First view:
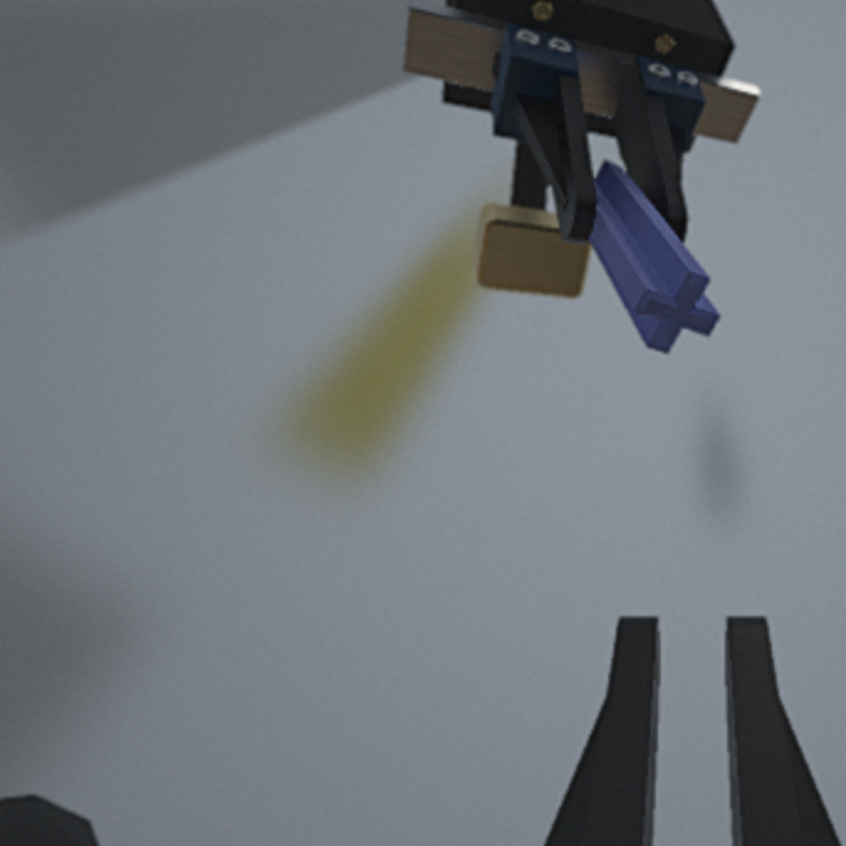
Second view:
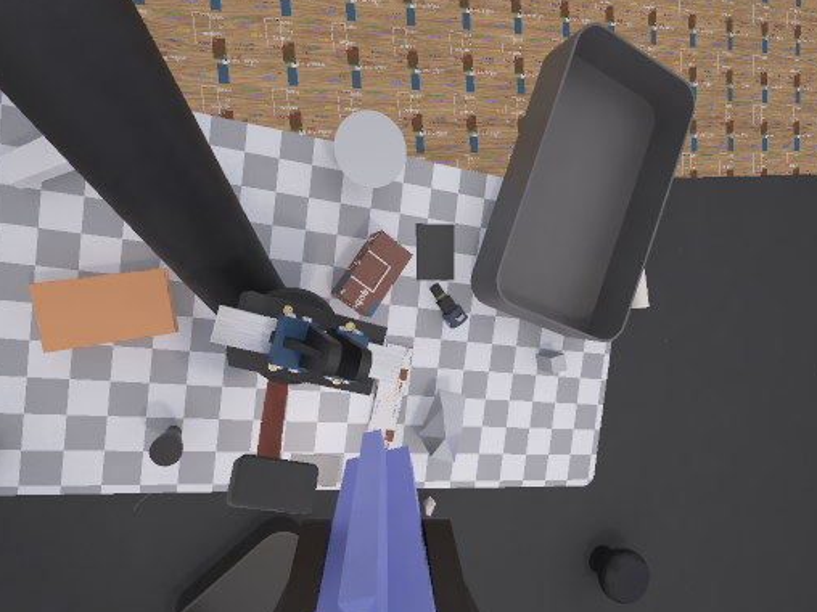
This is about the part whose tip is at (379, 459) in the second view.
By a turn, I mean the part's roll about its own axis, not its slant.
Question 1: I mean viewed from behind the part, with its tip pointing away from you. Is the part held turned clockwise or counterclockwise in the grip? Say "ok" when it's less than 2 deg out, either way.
counterclockwise
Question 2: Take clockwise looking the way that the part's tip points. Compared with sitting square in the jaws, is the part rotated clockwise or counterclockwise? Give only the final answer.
counterclockwise
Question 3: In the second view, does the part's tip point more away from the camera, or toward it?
away
